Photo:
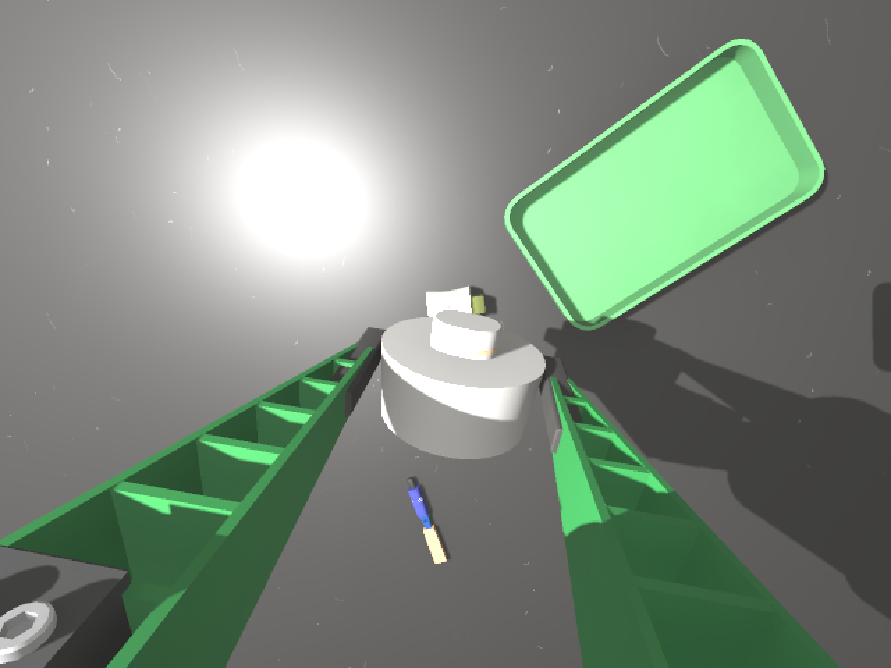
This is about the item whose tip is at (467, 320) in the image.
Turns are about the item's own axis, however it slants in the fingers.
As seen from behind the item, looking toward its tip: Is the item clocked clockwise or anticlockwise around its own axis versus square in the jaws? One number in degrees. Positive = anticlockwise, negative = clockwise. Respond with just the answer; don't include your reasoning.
8
